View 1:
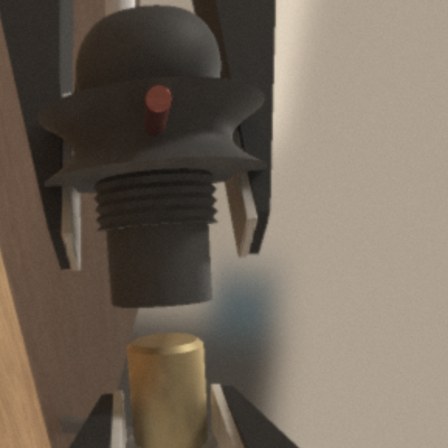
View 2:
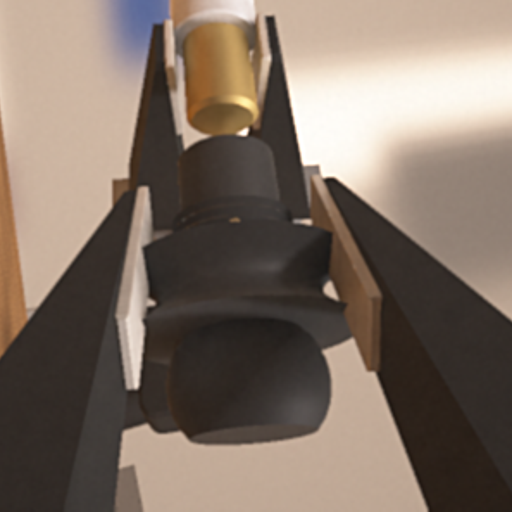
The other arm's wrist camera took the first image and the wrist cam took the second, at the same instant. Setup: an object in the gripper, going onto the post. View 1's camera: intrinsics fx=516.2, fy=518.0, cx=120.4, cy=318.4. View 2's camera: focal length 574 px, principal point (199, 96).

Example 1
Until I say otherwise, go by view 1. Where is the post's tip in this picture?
(164, 339)
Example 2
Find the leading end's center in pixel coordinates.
(161, 301)
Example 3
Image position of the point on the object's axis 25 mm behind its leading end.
(154, 184)
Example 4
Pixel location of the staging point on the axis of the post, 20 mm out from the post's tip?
(158, 250)
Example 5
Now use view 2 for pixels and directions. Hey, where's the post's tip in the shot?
(222, 120)
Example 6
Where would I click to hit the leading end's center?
(225, 159)
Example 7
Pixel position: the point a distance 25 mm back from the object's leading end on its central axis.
(236, 264)
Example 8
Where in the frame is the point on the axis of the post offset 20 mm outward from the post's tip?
(230, 198)
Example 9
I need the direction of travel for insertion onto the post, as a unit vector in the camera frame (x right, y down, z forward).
[-0.06, -0.82, 0.57]
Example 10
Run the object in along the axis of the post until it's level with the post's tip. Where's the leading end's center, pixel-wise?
(221, 126)
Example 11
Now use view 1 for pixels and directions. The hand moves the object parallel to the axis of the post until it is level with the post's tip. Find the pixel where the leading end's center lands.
(164, 342)
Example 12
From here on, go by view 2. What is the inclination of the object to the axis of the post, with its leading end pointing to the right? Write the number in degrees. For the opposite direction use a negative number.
0
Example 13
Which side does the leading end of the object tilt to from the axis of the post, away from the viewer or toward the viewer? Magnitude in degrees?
2° away
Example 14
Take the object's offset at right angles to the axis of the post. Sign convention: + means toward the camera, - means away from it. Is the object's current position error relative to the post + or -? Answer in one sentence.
The error is -.
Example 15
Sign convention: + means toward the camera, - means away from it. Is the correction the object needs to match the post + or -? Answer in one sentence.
The correction is +.
